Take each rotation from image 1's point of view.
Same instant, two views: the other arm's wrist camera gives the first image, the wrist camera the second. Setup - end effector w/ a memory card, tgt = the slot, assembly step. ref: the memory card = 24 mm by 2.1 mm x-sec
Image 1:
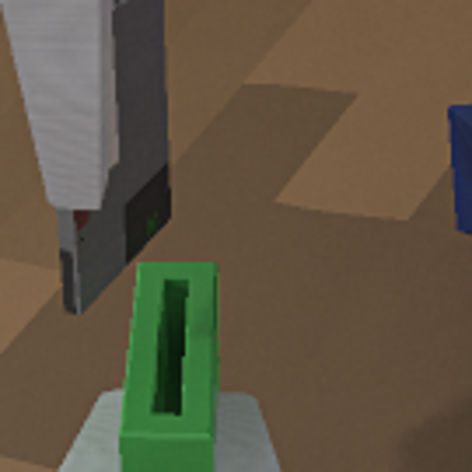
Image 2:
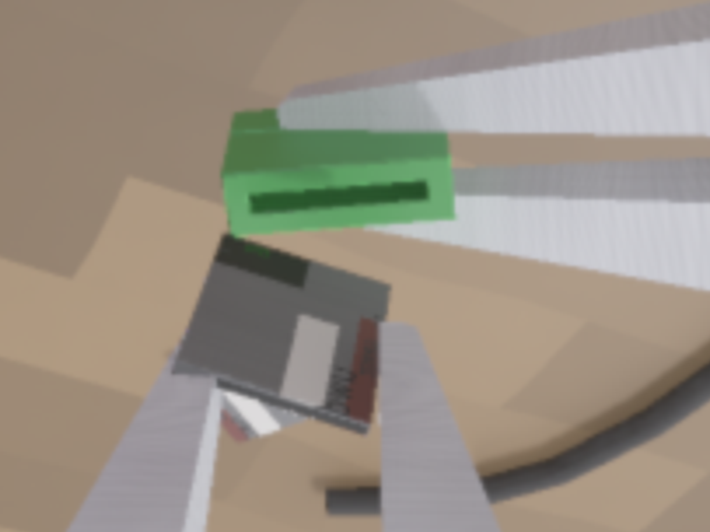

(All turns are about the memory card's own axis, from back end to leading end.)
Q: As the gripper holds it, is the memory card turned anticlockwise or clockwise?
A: Clockwise
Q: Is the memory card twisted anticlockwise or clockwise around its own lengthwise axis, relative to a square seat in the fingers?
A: Clockwise
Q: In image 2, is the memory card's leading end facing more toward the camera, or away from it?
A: Away
